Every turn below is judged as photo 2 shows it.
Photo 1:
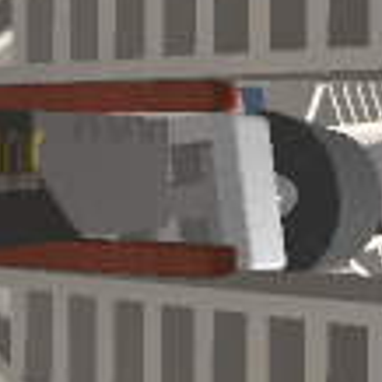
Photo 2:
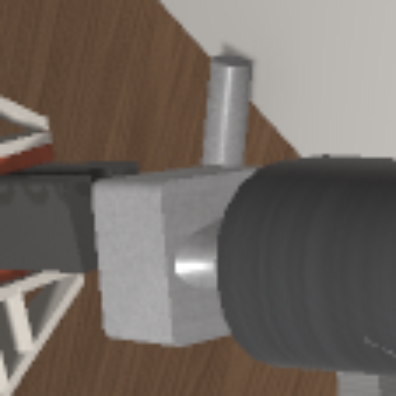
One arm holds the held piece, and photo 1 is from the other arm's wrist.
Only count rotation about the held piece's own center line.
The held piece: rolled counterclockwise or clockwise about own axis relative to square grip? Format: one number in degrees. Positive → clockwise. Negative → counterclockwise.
-9

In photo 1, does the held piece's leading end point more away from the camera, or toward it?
toward
